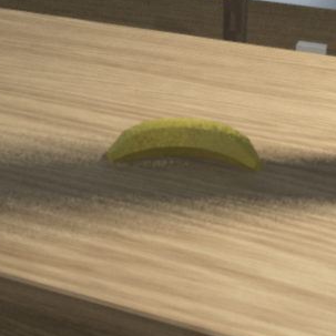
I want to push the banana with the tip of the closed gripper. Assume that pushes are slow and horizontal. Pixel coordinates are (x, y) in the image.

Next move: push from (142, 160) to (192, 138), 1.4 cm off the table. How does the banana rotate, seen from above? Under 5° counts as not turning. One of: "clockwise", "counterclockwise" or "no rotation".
clockwise
